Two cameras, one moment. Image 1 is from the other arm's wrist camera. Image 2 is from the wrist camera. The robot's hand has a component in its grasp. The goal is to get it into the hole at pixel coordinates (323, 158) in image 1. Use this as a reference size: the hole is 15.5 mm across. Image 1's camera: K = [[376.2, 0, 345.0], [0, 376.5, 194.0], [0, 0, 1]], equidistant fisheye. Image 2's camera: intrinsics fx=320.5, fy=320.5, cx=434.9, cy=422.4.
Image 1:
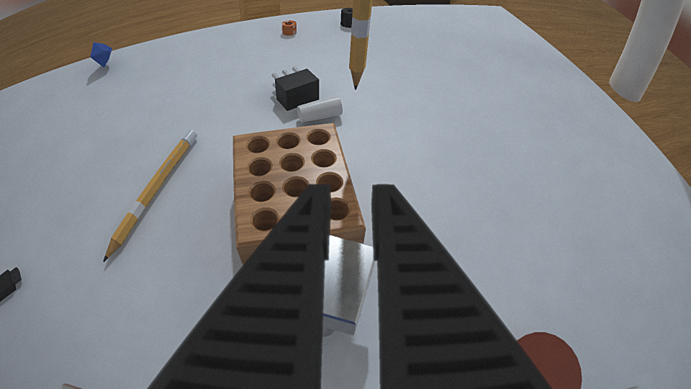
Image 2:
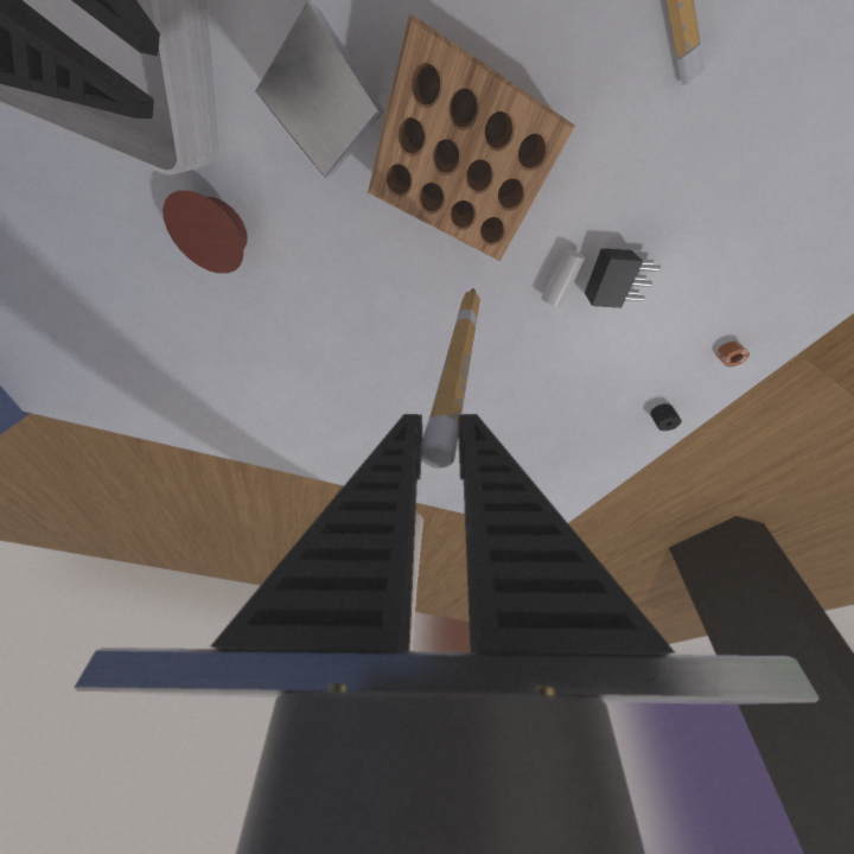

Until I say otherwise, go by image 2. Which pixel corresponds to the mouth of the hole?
(462, 214)

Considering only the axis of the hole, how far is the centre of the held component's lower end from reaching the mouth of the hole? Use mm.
40.4 mm

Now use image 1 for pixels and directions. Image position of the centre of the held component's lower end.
(355, 89)

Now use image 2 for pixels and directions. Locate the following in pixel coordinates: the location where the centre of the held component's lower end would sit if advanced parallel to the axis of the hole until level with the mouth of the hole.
(473, 265)

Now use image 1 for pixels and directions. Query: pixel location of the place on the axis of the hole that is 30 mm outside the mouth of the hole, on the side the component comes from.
(324, 124)

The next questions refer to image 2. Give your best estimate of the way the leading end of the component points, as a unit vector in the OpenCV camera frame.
[0.16, -0.65, 0.74]

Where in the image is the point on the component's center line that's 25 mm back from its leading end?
(470, 303)

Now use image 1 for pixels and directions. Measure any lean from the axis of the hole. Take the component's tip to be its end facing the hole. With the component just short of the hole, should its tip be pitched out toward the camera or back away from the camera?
Out toward the camera

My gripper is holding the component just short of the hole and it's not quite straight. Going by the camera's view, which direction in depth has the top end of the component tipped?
Toward the camera

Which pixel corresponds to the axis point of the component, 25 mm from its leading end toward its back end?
(358, 59)

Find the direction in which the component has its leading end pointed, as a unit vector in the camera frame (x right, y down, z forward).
[-0.04, 0.54, 0.84]

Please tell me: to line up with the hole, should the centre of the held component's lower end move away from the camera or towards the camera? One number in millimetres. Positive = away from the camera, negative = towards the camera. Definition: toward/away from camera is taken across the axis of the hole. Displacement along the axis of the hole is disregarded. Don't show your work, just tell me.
-26.4

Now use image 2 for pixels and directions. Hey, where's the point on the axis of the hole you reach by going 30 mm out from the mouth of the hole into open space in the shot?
(461, 227)

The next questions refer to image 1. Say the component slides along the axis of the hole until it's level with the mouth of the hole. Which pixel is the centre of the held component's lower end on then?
(352, 133)

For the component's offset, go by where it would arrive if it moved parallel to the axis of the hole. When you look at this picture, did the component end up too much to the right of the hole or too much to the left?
right

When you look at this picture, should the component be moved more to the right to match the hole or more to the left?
left

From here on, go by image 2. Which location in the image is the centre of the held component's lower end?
(473, 288)

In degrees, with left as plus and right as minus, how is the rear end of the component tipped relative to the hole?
+5°

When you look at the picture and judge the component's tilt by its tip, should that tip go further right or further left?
The tip should go further left.
